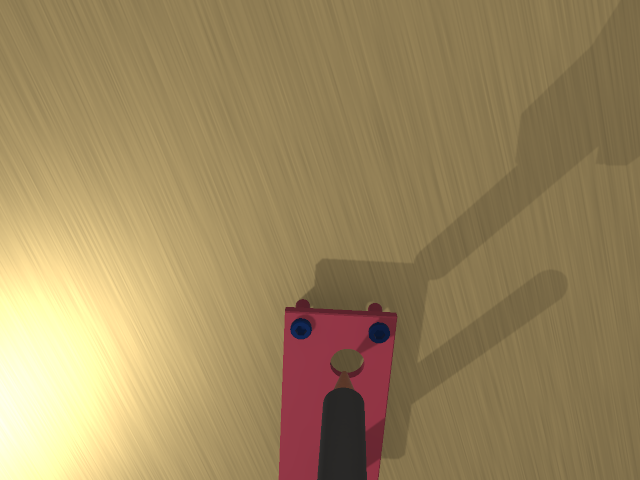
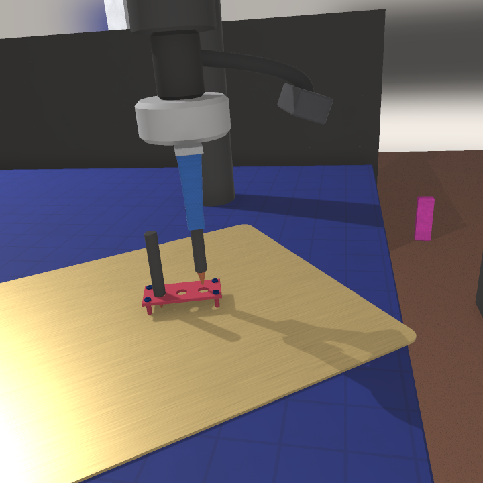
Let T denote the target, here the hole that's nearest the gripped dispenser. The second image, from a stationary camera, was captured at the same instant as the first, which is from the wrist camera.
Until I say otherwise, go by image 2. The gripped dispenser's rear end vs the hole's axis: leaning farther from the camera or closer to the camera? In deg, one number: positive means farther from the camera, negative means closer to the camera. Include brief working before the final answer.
If it were straight, the gripped dispenser would be seen about 62° from end-on
It's seen about 65° from end-on
Its rear end leans 65 - 62 = 3° farther from the camera, so its leading end points closer to the camera
Answer: +3
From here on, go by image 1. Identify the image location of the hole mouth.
[347, 363]
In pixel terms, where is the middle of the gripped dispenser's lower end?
[344, 373]
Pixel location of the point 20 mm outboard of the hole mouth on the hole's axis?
[349, 400]
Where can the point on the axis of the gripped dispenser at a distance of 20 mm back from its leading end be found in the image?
[343, 412]
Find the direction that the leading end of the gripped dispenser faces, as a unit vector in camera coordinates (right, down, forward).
[0.05, -0.36, 0.93]
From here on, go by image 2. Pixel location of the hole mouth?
[203, 289]
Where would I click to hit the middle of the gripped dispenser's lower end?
[202, 284]
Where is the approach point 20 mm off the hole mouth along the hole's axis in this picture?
[201, 272]
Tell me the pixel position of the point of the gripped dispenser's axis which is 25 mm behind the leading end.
[200, 262]
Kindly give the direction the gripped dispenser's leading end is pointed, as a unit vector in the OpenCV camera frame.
[0.07, 0.93, 0.35]
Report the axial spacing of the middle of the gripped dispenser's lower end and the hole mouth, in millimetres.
5.6
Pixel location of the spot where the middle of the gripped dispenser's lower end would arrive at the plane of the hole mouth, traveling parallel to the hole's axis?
[203, 289]
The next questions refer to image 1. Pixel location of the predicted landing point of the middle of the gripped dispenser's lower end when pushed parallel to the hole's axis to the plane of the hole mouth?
[343, 363]
